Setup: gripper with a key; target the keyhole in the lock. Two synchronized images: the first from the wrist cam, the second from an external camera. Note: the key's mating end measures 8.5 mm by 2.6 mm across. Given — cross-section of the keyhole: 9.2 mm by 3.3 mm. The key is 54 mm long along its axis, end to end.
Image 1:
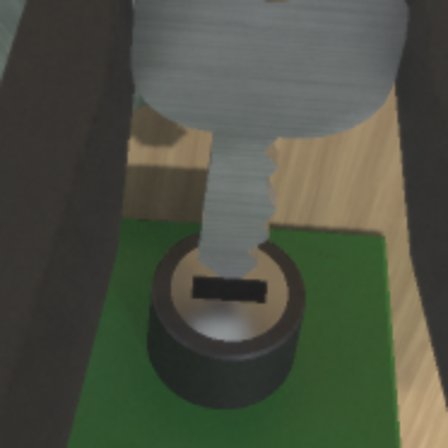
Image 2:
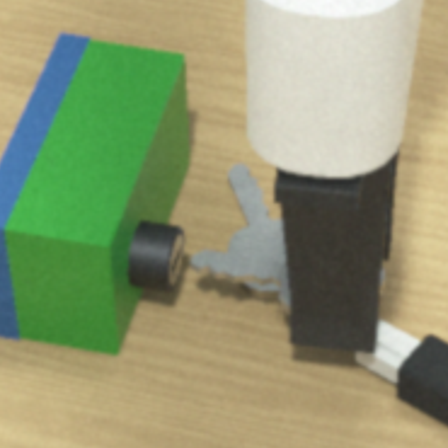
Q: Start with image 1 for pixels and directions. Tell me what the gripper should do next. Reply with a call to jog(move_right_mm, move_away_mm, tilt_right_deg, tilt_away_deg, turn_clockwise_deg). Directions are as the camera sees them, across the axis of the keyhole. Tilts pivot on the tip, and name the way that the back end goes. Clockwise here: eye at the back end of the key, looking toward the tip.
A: jog(0.1, 0.2, 0, 0, 0)
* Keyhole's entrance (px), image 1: (229, 289)
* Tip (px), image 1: (231, 269)
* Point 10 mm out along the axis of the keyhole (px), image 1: (237, 240)
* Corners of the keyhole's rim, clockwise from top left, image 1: (192, 275), (266, 280), (266, 303), (191, 298)
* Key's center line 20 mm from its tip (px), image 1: (247, 162)
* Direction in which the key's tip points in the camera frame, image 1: [-0.10, 0.75, 0.65]
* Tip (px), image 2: (191, 261)
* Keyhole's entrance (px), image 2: (176, 259)
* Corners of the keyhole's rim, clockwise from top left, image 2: (180, 244), (180, 252), (172, 275), (171, 267)
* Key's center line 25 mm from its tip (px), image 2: (278, 276)
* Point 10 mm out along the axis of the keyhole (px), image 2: (210, 265)
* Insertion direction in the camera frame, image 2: [-0.97, -0.17, 0.16]
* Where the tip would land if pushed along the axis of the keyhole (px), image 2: (176, 259)
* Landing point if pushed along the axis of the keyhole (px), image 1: (228, 290)
